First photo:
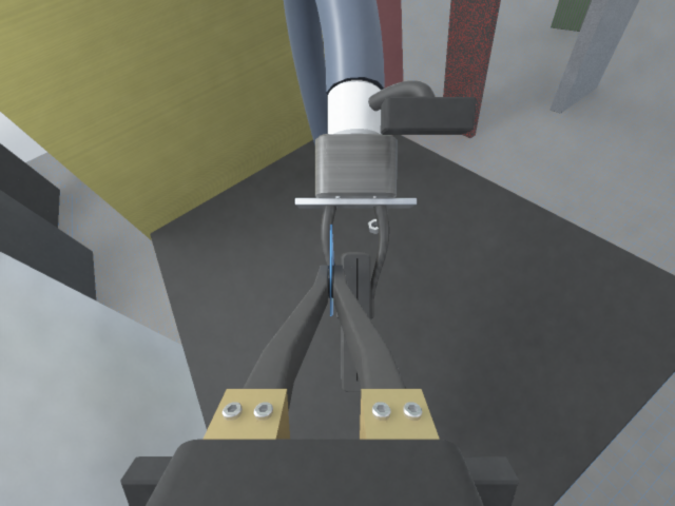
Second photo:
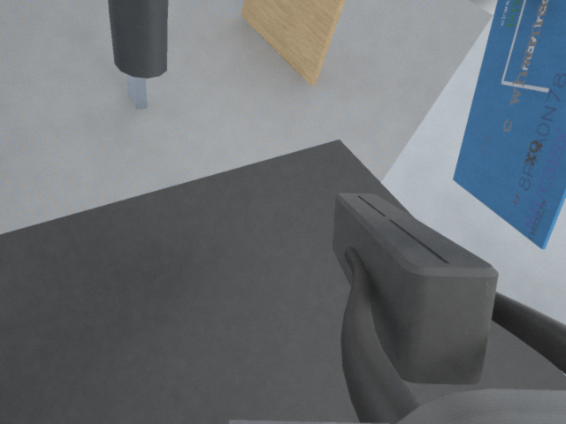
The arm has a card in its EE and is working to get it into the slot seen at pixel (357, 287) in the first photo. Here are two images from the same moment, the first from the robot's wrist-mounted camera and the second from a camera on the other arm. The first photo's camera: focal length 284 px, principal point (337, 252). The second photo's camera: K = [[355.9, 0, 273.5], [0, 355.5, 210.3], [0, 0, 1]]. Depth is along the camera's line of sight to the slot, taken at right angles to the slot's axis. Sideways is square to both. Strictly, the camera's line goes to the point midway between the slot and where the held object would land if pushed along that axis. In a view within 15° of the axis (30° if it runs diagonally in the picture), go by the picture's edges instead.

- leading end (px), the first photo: (333, 282)
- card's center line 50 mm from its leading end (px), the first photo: (332, 276)
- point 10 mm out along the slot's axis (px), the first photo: (358, 289)
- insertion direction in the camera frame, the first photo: [0.00, -0.03, 1.00]
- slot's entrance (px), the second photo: (412, 236)
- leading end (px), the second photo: (489, 207)
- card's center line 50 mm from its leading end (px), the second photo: (539, 44)
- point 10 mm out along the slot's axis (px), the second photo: (415, 209)
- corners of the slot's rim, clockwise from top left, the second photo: (388, 219), (391, 219), (448, 262), (443, 262)
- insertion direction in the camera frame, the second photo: [-0.02, 0.98, 0.21]
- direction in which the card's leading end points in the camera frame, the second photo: [-0.02, 0.90, 0.43]
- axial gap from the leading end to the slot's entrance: 12.6 mm
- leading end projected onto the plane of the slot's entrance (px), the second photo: (483, 243)
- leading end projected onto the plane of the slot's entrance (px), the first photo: (333, 280)

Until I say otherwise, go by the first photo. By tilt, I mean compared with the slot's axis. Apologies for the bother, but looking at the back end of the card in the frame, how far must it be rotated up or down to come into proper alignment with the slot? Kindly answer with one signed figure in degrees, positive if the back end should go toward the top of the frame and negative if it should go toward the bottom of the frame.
-13.0°

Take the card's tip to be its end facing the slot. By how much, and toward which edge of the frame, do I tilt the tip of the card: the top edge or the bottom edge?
13.0° toward the top edge

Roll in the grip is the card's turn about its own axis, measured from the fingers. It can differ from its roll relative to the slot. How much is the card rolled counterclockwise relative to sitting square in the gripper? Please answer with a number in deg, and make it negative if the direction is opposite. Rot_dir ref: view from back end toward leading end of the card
0.0

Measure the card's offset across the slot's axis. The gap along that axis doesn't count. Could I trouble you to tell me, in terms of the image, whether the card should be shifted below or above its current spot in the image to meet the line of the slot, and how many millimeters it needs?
Below, 6.4 mm

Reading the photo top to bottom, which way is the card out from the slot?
Toward the top

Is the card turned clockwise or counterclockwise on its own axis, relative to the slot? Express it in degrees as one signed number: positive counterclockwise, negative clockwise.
0.0

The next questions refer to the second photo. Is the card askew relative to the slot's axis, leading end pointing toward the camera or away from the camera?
away

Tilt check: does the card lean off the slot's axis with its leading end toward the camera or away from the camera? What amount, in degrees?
away, 11.7°
